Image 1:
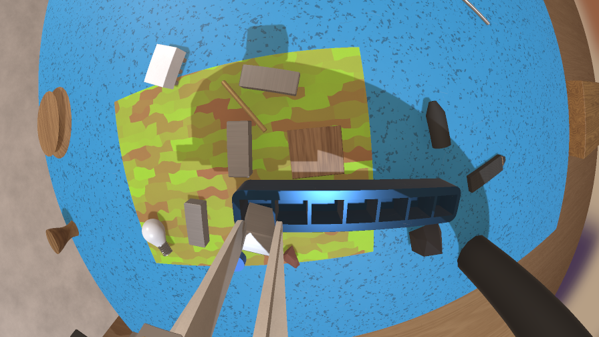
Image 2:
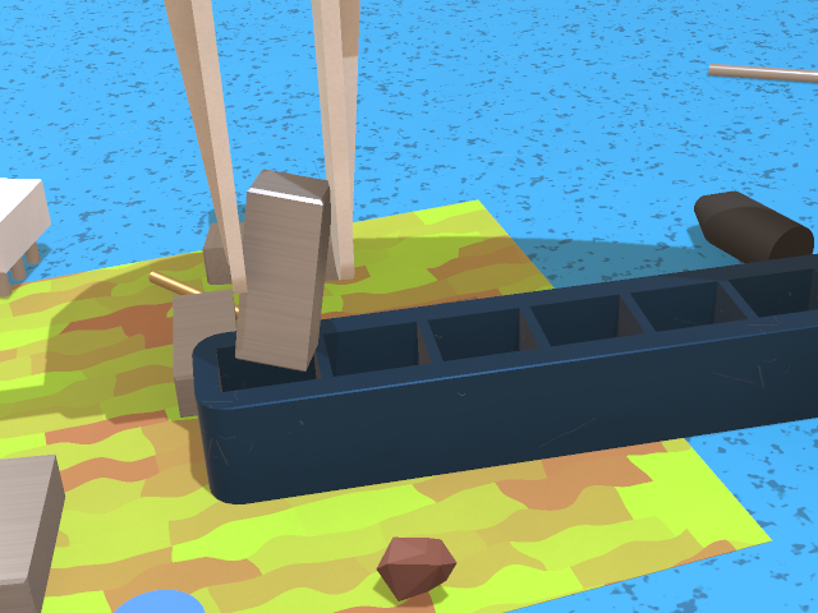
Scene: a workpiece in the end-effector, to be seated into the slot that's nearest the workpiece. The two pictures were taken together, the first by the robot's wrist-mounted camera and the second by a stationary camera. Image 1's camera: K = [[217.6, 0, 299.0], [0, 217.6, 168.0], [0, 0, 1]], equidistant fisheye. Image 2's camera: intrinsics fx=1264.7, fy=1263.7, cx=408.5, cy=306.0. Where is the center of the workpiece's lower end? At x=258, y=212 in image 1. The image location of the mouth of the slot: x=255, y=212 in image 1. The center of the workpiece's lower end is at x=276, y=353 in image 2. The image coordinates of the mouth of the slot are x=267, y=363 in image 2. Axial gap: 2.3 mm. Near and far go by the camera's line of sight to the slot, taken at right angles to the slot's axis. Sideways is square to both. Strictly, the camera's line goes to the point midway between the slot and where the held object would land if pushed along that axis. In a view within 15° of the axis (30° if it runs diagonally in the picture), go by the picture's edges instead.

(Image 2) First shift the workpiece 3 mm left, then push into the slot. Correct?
No. Tilt the workpiece's tail end 10 degrees left, pivoting on its tip. Turn it 19 degrees counterclockwise, as seen from its tail end. Then make that move, and push it straight in.

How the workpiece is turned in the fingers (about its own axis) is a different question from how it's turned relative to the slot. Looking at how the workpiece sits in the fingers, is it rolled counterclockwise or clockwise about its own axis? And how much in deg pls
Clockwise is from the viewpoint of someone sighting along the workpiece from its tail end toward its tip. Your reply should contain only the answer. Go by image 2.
Clockwise, 19 degrees
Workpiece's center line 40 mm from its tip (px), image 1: x=258, y=236
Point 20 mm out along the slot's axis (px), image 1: x=250, y=222
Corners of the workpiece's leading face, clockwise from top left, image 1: x=250, y=202, x=270, y=208, x=266, y=222, x=246, y=216
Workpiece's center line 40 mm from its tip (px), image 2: x=288, y=219
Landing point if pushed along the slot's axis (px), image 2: x=277, y=360
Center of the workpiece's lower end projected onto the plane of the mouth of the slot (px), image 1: x=258, y=211
